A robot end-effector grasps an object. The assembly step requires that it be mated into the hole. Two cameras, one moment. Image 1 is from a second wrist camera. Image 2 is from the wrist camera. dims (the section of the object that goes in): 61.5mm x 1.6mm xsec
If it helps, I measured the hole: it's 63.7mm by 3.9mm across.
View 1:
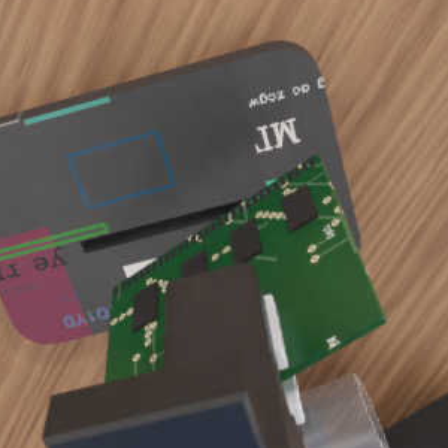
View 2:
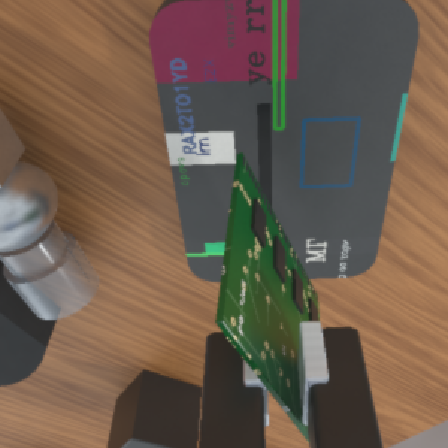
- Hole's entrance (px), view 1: (198, 217)
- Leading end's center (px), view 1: (212, 224)
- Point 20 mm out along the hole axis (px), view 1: (201, 262)
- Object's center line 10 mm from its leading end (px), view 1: (215, 250)
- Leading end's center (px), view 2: (282, 233)
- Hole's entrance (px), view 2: (265, 196)
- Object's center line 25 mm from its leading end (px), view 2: (282, 298)
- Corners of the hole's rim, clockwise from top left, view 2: (256, 103), (271, 103), (272, 266), (261, 267)
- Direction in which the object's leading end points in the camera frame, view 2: [0.02, -0.66, 0.75]
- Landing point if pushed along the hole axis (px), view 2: (280, 206)
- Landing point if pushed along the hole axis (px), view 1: (210, 199)

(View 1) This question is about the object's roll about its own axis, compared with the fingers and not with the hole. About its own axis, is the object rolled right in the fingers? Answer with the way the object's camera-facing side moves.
No

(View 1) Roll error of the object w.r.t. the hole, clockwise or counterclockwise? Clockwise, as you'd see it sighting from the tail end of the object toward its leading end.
Counterclockwise

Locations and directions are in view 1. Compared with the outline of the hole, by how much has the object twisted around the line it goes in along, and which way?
Anticlockwise, 22°.

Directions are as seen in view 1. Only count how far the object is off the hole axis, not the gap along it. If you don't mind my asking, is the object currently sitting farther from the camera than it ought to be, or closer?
closer

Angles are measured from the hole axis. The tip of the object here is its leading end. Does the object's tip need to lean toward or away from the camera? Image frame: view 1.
It needs to lean away from the camera.

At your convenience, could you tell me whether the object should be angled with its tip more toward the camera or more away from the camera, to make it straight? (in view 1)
Away
